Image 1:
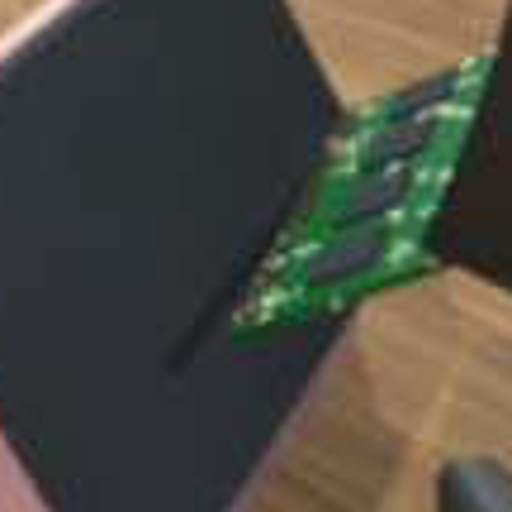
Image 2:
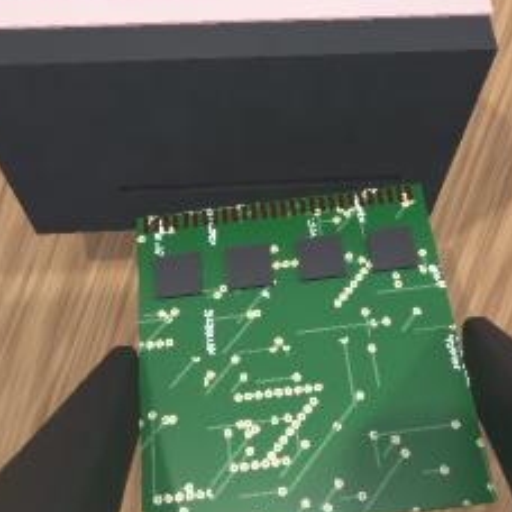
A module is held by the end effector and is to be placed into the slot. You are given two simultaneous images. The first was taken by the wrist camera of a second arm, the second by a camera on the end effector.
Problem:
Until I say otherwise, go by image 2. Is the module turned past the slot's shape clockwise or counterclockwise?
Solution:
counterclockwise

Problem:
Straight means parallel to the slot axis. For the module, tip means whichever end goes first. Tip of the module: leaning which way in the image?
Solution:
Left

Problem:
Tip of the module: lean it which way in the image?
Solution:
Right

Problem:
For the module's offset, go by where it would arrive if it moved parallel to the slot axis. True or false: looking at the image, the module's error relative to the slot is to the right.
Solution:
True

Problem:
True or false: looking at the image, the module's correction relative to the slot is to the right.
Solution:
False

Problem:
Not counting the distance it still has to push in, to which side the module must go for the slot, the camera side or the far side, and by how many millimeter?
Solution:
To the far side, 2.4 mm.

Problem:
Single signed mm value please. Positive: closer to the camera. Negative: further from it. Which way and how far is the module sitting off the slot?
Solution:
2.4

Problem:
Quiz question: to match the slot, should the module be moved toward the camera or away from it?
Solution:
Away from it
